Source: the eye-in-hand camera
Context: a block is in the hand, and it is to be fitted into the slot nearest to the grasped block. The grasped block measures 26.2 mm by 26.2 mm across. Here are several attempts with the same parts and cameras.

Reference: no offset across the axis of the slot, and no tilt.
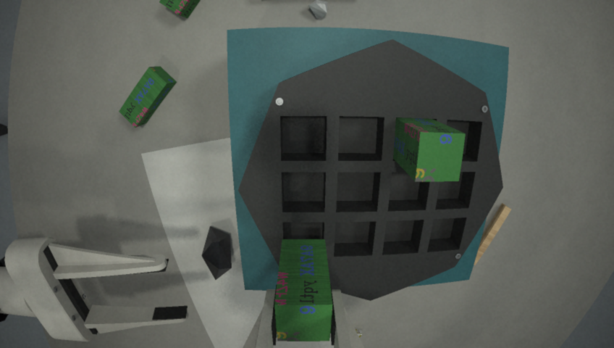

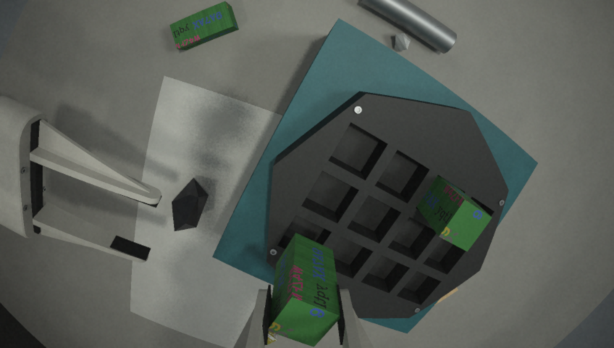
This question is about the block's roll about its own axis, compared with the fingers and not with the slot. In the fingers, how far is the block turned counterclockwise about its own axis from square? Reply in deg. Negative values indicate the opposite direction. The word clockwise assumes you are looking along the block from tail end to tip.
-29
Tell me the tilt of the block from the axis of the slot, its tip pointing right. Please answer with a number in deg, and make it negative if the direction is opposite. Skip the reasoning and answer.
0
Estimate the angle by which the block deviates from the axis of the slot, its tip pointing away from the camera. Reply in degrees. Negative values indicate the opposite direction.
0
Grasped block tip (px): (304, 256)
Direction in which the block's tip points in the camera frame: [0.01, -0.31, 0.95]

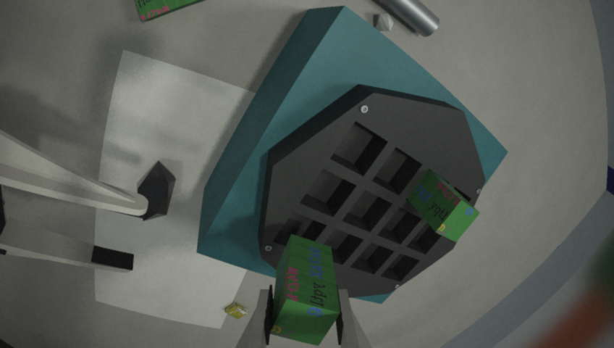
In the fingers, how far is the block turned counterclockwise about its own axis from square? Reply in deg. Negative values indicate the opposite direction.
-21
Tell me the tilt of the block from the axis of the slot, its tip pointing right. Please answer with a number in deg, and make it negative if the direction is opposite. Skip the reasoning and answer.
9
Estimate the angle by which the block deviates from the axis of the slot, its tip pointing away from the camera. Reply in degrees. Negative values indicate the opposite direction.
12
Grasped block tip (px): (303, 256)
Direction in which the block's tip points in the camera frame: [0.00, -0.31, 0.95]

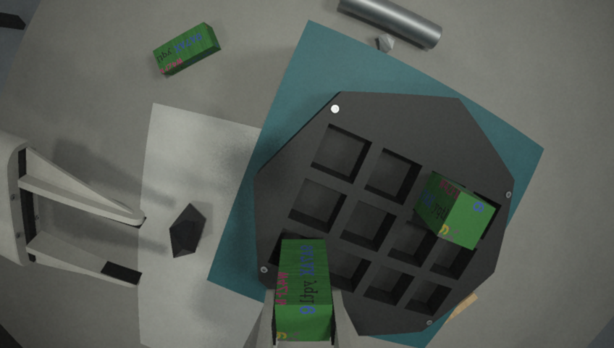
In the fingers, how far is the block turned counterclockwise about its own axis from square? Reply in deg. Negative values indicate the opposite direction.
0
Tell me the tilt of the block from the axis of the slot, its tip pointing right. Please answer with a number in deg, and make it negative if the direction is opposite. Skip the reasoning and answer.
-2
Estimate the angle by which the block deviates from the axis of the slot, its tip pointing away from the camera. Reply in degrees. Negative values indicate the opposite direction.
-5
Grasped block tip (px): (303, 256)
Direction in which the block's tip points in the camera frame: [0.00, -0.31, 0.95]

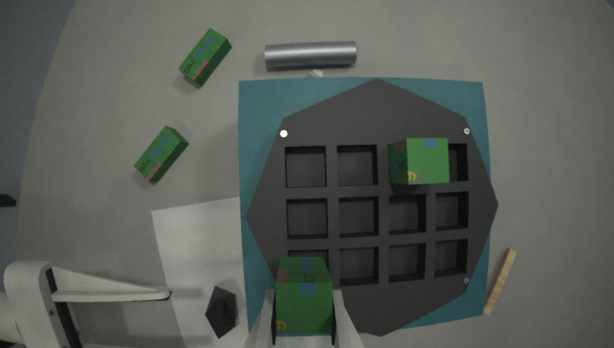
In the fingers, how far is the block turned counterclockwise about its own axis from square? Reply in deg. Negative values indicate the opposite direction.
0
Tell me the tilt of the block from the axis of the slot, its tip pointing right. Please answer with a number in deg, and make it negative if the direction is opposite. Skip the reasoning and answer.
-2
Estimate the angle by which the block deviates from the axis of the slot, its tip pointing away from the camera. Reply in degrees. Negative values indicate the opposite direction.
3
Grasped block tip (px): (301, 276)
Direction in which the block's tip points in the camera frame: [-0.02, 0.08, 1.00]

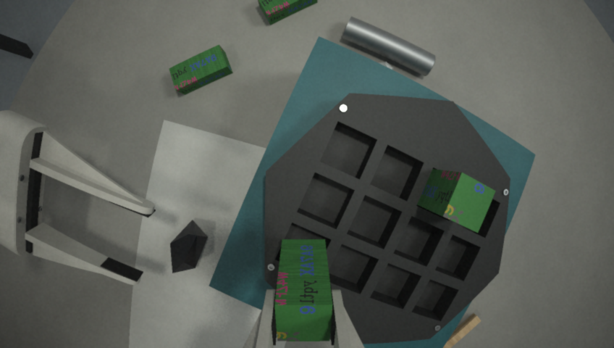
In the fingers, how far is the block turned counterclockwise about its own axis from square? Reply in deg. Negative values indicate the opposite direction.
0
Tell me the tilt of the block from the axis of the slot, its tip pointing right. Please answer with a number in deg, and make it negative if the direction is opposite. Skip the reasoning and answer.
-1
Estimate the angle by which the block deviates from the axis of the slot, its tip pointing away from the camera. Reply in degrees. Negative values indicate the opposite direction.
-16
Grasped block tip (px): (303, 256)
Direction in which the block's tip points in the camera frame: [0.00, -0.31, 0.95]

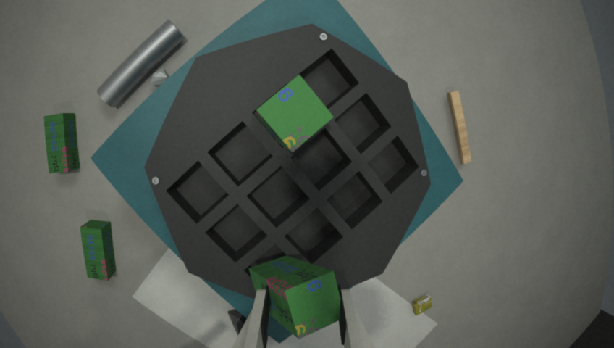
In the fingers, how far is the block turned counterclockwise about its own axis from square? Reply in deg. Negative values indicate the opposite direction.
15
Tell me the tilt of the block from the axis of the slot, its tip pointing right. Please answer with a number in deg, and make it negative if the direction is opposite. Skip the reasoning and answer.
-18
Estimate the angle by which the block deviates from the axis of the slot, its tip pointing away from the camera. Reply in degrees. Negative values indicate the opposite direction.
13
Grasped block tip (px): (273, 280)
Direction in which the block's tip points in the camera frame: [-0.43, 0.12, 0.89]

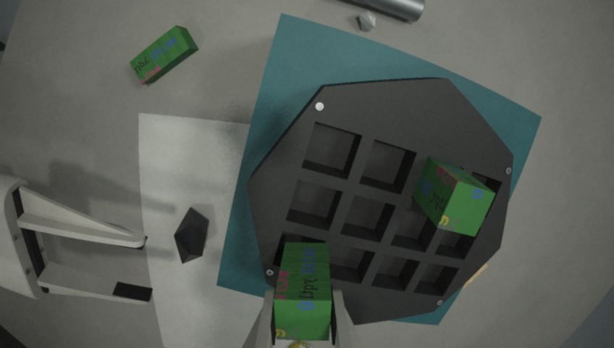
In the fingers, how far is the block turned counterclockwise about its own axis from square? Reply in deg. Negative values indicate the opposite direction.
0
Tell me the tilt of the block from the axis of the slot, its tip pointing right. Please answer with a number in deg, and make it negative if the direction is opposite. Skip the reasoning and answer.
2
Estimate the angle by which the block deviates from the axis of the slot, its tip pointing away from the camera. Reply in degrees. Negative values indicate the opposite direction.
5
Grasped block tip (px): (306, 260)
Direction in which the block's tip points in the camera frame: [0.04, -0.23, 0.97]
